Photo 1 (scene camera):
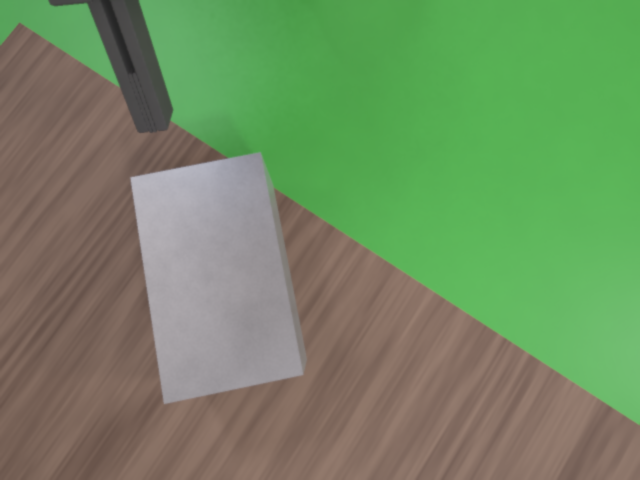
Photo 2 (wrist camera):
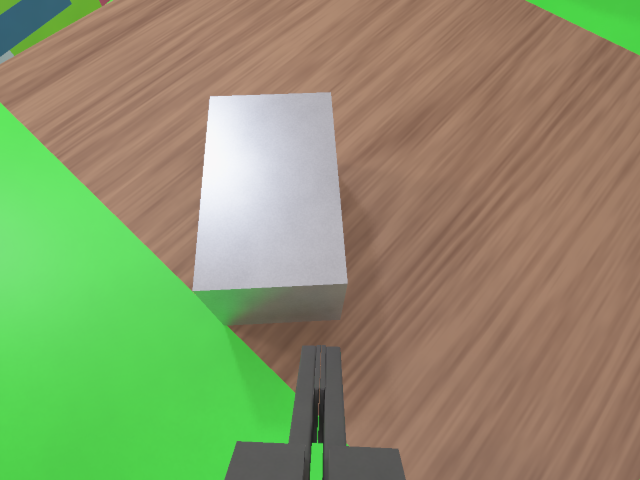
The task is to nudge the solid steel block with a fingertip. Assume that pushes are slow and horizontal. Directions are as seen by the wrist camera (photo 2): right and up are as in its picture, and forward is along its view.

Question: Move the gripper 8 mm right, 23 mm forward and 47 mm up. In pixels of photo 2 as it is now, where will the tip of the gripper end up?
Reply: [337, 243]

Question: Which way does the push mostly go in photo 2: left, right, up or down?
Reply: up

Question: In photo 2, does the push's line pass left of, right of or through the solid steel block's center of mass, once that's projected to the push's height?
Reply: Right of it

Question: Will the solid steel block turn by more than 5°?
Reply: Yes.

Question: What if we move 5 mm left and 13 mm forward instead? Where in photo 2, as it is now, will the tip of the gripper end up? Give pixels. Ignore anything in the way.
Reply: [308, 357]

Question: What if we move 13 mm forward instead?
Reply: [319, 358]

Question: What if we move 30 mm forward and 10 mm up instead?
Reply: [320, 324]

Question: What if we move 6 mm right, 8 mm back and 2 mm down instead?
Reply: [336, 380]

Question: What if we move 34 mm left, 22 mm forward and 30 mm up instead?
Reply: [242, 283]

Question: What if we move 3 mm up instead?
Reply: [320, 360]

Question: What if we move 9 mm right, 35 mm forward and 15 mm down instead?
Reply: [338, 375]

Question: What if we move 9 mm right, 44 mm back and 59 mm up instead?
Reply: [353, 201]
